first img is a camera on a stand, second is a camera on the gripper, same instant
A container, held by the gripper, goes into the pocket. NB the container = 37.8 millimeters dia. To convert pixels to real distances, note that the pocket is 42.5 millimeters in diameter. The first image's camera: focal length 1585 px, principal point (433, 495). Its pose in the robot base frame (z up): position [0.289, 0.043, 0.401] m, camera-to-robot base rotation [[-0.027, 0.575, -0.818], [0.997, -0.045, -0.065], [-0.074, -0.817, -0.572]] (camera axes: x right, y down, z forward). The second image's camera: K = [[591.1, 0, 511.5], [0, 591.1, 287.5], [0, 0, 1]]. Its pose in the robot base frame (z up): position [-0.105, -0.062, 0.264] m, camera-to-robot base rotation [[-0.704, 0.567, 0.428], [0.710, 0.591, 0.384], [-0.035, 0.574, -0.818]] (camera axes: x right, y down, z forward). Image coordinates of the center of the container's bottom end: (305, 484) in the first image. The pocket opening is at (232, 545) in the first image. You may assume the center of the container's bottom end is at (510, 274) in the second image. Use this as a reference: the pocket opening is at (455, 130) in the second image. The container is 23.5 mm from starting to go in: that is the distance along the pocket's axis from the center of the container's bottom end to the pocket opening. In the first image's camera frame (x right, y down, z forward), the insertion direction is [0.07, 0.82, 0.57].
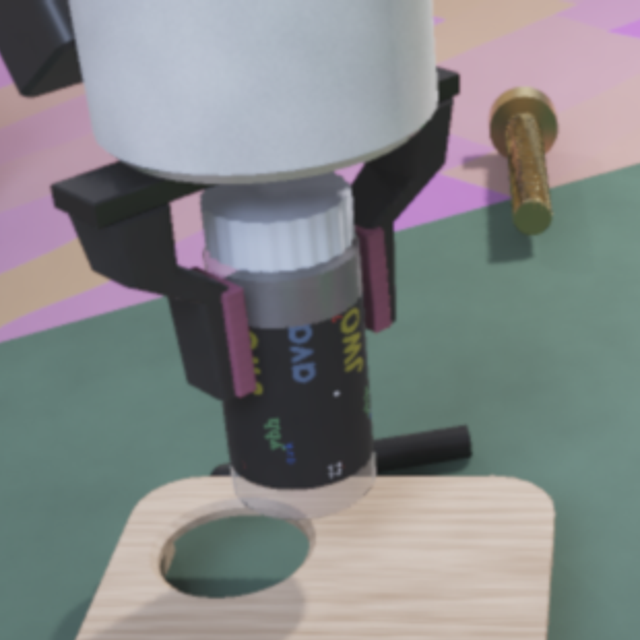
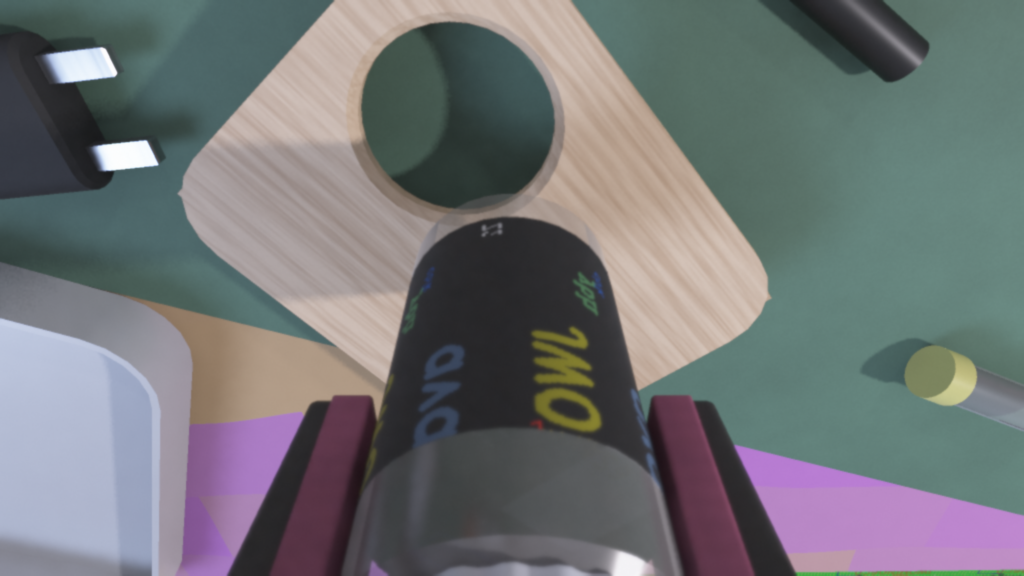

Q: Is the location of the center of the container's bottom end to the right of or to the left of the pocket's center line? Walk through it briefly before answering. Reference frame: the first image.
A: Leading end at (305, 484), pocket at (232, 545)
Gap along the axis ≈ 23.5 mm
Pushed straight in, it lands at (315, 555)
Its miss has a component of 79.9 px to the right
Scale that way ≈ 3.65 px/mm
Offset = 79.9 / 3.65 = 21.9 mm
Final answer: Right

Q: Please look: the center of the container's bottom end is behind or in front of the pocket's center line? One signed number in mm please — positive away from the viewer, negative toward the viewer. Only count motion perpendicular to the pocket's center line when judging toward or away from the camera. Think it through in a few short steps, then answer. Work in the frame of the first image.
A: The first image: leading end at (305, 484), pocket at (232, 545)
The second image: leading end at (510, 274), pocket at (455, 130)
Let g be the gap along the axis, d the offset away from the first image's camera, and s the offset to the right in the first image
s ≈ 21.9 mm
In the first image it looks 12.5 mm out along the axis: 0.81 g + 0.58 d - 0.02 s = 12.5
In the second image it looks 22.9 mm out along the axis: 0.37 g - 0.91 d + 0.21 s = 22.9
Solving: g = 23.5 mm, d = -10.5 mm
Final answer: -10.5

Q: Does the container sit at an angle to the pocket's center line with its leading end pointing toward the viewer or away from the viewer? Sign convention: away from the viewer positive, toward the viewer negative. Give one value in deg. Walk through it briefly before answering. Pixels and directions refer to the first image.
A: If it were straight, the container would be seen about 56° from end-on
It's seen about 57° from end-on
Its rear end leans 57 - 56 = 1° away from the viewer, so its leading end points toward the viewer
Final answer: -1

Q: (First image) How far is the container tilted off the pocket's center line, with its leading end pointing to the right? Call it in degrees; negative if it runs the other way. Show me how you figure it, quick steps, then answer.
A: Leading end at (305, 484)
50 mm back along its center line: (287, 315)
If it were straight, that would be at (280, 318)
The difference has a component of 7.4 px to the right
At about 4.05 px/mm, that's 7.4 / 4.05 = 1.8 mm
Its rear end leans asin(1.8 / 50) = 2° that way, so its leading end points to the left
Final answer: -2
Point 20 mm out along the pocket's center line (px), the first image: (222, 486)
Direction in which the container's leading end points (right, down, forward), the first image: [0.04, 0.83, 0.55]
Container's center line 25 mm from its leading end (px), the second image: (511, 359)
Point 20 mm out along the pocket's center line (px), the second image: (443, 169)
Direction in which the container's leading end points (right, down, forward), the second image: [-0.01, -0.58, 0.82]
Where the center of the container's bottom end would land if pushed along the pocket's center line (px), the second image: (514, 218)
